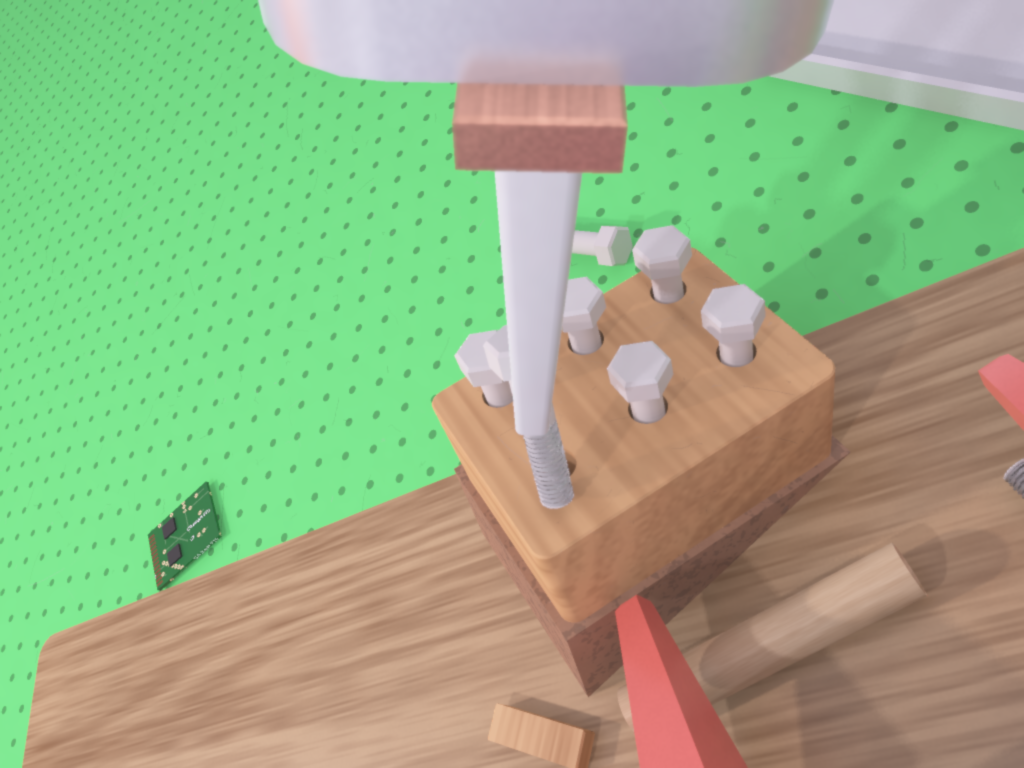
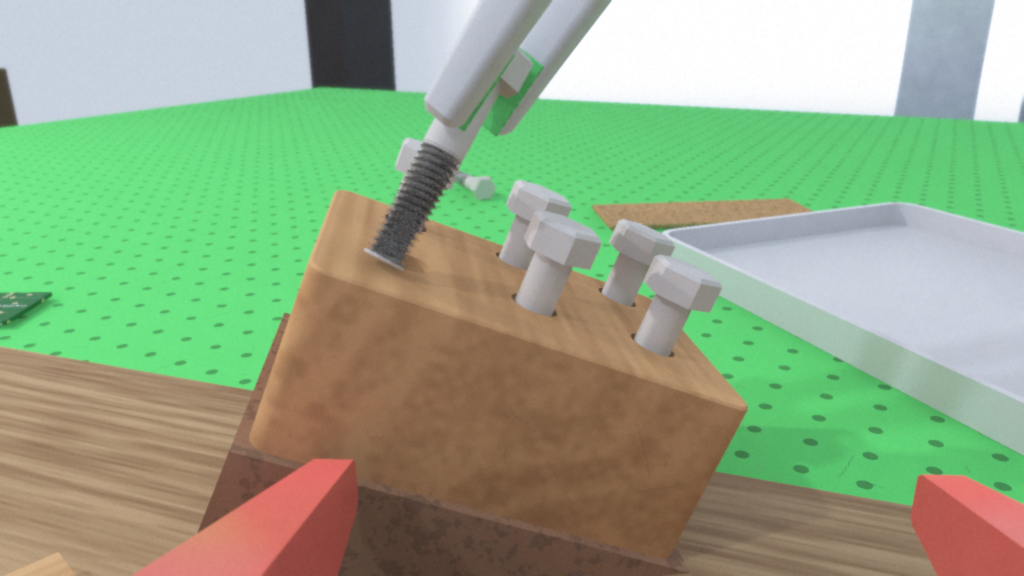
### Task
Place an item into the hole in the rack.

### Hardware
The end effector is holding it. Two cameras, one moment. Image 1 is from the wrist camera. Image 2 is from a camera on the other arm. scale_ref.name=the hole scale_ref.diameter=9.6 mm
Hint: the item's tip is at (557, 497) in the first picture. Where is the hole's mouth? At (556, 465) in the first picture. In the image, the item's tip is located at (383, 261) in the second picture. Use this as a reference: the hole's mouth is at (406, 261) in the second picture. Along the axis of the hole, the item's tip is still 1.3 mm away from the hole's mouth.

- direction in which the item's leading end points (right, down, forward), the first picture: [0.22, 0.82, 0.52]
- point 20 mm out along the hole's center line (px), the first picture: (537, 415)
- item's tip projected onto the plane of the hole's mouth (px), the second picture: (380, 267)
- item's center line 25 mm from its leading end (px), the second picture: (451, 135)
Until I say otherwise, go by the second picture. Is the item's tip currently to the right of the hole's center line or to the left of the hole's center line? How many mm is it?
left, 3.8 mm
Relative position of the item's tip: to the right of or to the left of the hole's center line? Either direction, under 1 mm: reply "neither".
left
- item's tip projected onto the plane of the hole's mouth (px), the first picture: (558, 500)
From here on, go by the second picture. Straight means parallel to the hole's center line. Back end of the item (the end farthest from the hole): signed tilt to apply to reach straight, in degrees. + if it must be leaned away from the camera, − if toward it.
-16°
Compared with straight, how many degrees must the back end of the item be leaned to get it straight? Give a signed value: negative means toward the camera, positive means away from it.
-16°
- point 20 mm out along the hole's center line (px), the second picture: (443, 160)
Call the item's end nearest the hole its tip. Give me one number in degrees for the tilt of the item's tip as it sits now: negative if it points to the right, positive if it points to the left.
+8°
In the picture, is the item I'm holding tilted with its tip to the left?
Yes
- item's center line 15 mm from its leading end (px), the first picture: (544, 445)
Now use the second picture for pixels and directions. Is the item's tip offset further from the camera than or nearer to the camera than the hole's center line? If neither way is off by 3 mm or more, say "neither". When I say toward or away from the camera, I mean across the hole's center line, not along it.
nearer
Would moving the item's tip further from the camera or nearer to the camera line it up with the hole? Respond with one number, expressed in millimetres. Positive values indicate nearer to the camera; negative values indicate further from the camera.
-9.0
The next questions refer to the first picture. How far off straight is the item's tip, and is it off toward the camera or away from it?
17°, toward the camera
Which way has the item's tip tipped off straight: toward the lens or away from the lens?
Toward the lens, by 17°.
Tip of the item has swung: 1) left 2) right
1
